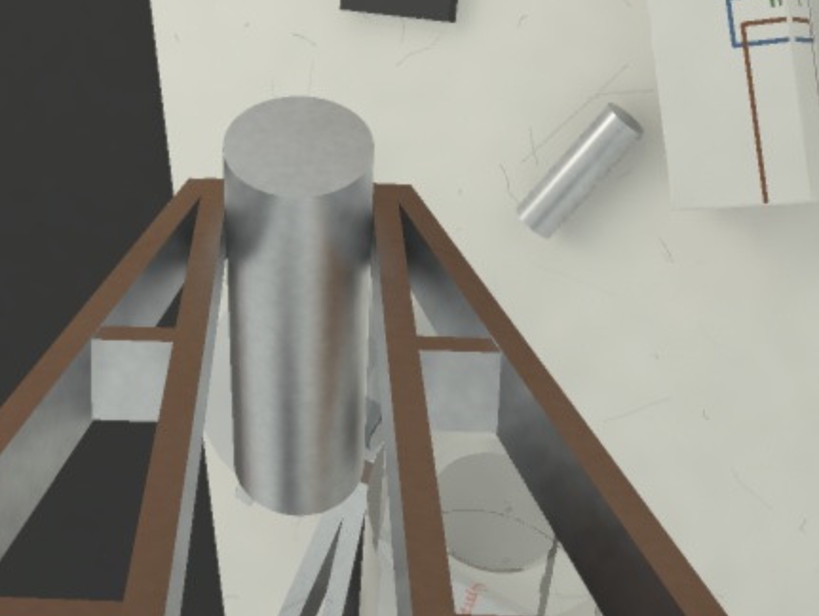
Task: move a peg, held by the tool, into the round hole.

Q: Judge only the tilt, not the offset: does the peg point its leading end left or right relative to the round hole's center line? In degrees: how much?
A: right, 1 deg
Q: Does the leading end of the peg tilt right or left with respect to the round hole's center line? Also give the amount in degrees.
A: right, 1 deg
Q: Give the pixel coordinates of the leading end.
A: (298, 460)
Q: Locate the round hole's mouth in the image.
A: (495, 503)
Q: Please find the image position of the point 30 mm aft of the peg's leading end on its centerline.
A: (298, 220)
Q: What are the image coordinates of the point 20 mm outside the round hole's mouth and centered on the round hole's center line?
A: (514, 362)
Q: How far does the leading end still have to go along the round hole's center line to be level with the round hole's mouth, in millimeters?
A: 4.4 mm
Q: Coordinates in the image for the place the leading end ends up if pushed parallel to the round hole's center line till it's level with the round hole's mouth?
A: (298, 489)
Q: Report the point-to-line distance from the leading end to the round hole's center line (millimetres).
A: 18.2 mm
